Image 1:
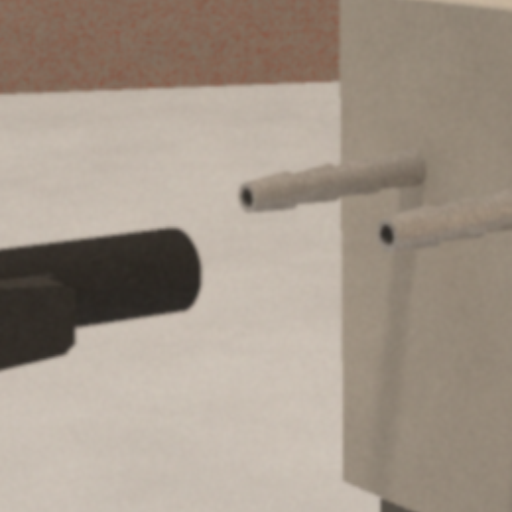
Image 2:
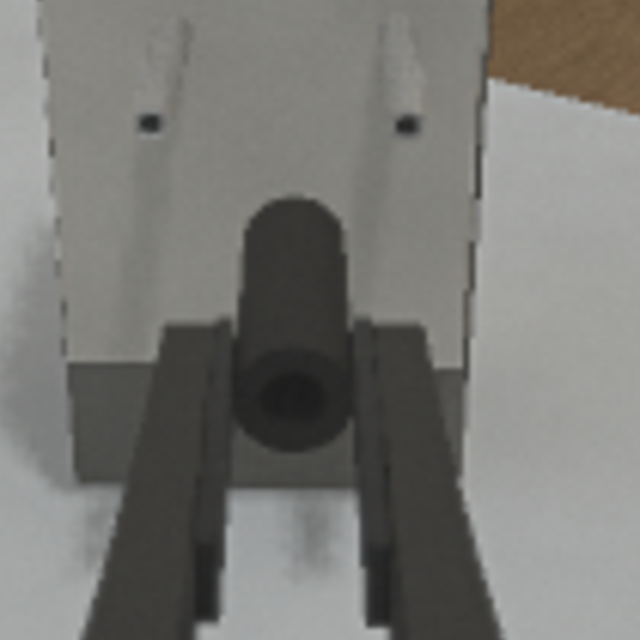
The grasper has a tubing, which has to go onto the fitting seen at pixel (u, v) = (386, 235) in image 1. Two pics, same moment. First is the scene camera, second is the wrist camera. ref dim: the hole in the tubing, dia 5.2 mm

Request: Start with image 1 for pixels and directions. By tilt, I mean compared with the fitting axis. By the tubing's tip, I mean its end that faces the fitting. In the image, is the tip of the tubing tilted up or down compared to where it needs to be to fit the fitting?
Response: down
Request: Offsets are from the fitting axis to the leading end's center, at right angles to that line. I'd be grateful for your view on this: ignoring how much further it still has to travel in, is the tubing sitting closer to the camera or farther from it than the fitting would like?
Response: farther
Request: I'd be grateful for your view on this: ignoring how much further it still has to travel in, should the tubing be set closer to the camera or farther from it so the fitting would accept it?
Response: closer
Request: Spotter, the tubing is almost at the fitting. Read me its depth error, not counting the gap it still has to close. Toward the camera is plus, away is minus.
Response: -11 mm
